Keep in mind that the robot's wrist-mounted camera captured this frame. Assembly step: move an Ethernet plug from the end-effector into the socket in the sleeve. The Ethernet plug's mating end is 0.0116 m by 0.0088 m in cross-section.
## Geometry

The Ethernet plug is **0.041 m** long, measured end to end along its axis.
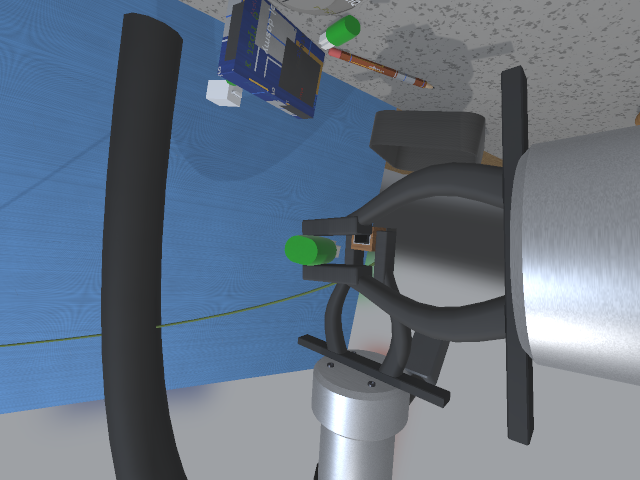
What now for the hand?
Tilt the Ethernet plug's back end 20.7° away from the camera, pivoting on its tip. Twist it 8.2° counterclockwise, as seen from its back end. Move the Ethernet plug 6.9 mm up in the image and 0.9 mm towards the camera. Then guide it straight in.
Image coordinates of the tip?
[330, 249]
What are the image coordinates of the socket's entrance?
[361, 238]
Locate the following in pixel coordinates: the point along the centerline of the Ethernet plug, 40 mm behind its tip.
[301, 250]
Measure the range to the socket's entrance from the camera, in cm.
20.3 cm
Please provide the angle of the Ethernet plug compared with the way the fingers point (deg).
69.3°
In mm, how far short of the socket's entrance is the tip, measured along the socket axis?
31.2 mm
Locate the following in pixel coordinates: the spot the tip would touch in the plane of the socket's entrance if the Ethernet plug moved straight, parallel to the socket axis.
[360, 248]
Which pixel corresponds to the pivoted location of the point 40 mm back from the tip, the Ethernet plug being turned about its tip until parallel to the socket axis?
[277, 250]
